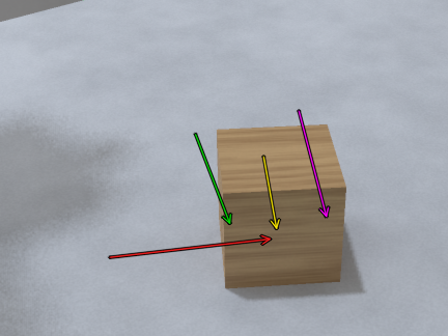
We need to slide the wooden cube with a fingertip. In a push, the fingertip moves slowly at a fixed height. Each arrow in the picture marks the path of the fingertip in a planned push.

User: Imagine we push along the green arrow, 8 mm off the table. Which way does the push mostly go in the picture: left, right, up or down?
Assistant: down

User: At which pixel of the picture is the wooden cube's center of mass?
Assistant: (277, 204)

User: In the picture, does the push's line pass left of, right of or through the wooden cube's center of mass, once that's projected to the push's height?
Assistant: Left of it

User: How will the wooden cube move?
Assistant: It slides, and turns counterclockwise by about 25° (seen from above).
